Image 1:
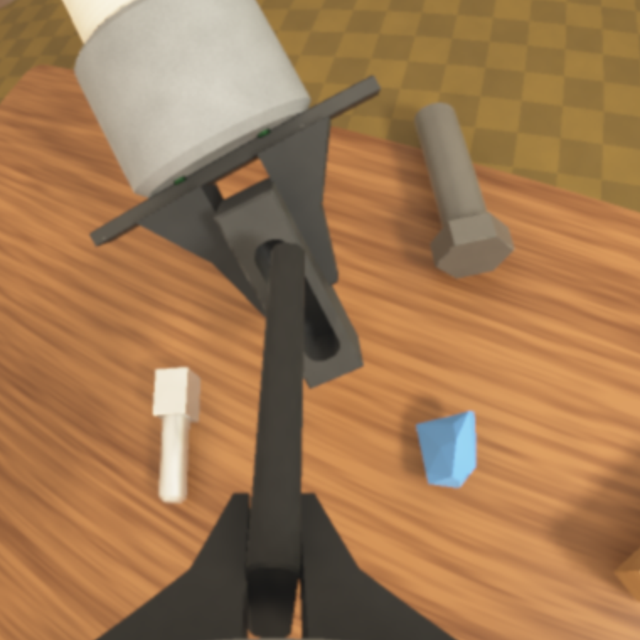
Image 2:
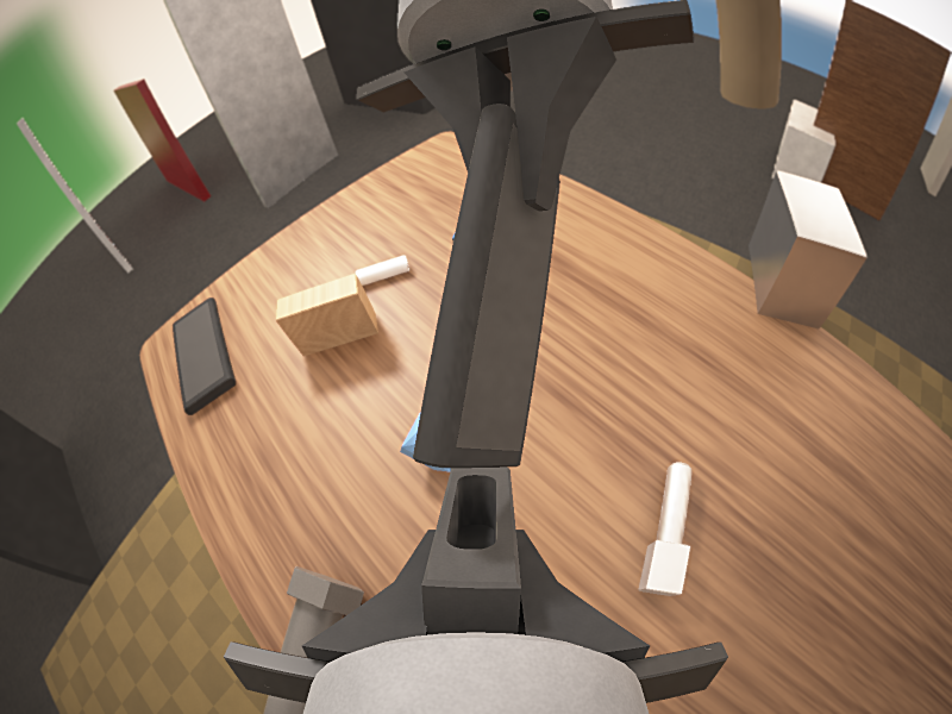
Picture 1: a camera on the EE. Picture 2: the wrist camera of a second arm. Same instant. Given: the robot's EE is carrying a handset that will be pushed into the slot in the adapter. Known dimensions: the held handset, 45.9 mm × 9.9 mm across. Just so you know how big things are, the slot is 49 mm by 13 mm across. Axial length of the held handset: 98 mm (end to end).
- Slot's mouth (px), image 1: (298, 302)
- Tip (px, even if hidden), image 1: (285, 301)
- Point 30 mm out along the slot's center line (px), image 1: (298, 342)
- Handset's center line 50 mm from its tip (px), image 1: (279, 429)
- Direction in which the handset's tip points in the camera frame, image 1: [0.03, -0.57, 0.82]
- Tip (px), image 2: (473, 464)
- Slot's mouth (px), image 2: (474, 506)
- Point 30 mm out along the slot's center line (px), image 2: (475, 409)
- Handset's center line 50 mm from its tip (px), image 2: (503, 286)
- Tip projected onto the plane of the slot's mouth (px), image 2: (473, 519)
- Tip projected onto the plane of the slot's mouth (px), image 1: (286, 281)
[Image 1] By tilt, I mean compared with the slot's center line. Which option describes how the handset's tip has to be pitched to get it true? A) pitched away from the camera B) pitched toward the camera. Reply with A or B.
A
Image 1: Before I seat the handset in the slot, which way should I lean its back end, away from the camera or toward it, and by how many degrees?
Toward the camera, by 18 degrees.
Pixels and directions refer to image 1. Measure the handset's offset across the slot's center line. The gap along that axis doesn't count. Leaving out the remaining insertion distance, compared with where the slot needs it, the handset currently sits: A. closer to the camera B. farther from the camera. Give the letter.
A
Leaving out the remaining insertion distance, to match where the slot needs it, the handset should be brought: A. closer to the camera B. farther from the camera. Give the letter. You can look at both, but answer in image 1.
B
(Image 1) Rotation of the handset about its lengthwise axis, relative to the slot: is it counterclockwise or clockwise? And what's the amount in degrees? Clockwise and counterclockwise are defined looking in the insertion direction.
Clockwise, 29°
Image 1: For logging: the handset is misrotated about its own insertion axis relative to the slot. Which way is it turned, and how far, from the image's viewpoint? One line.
clockwise 29 degrees
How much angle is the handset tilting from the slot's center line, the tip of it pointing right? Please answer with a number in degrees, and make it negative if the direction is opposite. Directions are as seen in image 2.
-9
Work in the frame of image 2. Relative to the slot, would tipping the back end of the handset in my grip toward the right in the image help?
No
